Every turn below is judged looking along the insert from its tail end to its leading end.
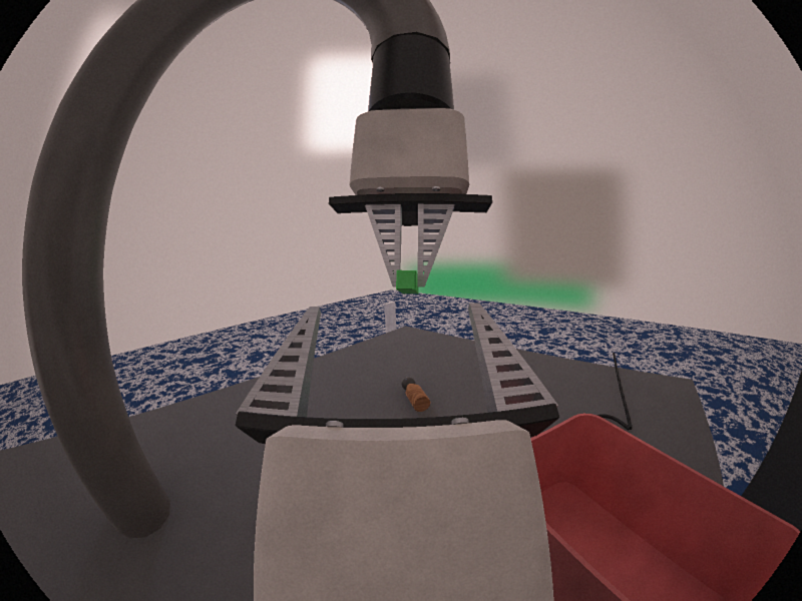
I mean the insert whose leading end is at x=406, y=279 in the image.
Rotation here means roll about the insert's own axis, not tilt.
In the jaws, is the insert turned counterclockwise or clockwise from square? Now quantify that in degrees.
1° counterclockwise
